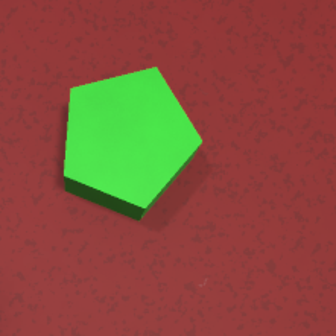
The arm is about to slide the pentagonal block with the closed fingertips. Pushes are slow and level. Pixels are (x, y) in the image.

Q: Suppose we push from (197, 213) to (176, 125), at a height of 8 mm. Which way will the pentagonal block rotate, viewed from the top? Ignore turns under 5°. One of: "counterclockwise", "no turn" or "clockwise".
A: counterclockwise
